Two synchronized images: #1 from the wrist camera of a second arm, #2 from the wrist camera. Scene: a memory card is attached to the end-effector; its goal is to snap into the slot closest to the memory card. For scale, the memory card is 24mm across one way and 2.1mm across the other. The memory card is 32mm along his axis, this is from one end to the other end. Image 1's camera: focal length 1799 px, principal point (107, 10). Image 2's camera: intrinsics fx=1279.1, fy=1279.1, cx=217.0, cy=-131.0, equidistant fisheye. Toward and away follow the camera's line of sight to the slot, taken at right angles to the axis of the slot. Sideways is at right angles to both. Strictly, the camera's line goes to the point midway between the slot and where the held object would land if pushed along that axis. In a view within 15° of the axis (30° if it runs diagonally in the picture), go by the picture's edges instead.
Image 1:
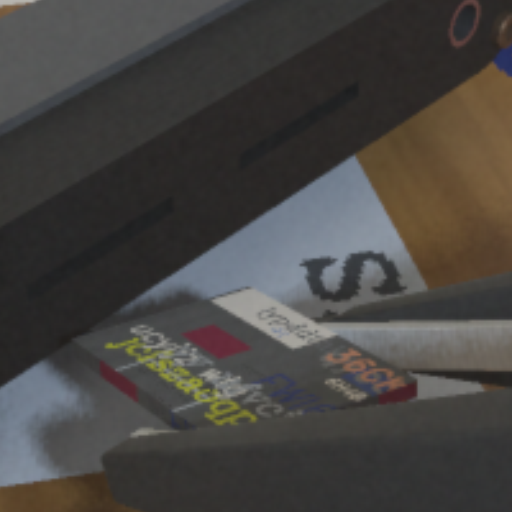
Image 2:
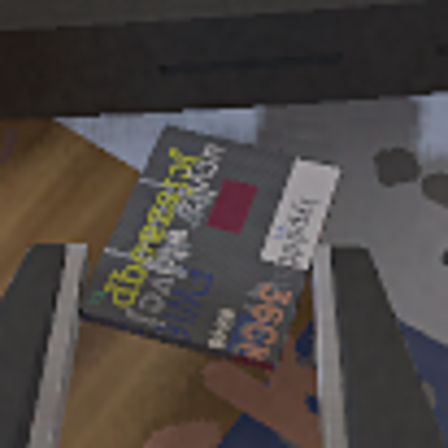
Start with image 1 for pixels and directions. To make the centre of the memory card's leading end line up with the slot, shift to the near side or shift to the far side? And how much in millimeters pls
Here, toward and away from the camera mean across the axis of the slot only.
Near side, 3.6 mm
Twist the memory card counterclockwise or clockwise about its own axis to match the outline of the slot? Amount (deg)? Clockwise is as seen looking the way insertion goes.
Counterclockwise, 7°
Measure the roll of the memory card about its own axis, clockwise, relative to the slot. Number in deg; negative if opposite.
7
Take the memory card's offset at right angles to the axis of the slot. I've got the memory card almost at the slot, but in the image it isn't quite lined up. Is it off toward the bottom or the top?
bottom
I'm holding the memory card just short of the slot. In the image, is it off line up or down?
down
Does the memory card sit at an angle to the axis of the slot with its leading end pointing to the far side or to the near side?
Far side
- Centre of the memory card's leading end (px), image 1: (162, 319)
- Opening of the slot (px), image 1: (102, 247)
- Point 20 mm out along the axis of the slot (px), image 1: (230, 318)
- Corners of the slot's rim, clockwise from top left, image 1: (26, 285), (173, 195), (173, 212), (28, 303)
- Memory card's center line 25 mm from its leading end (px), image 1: (284, 396)
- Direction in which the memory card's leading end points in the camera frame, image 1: [-0.48, -0.17, 0.86]
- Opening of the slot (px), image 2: (250, 64)
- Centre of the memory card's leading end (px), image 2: (252, 149)
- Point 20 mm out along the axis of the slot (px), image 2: (250, 197)
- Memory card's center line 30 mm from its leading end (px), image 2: (180, 328)
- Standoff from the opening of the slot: 9.8 mm
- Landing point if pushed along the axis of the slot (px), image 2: (252, 87)
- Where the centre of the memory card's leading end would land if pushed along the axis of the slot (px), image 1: (102, 285)
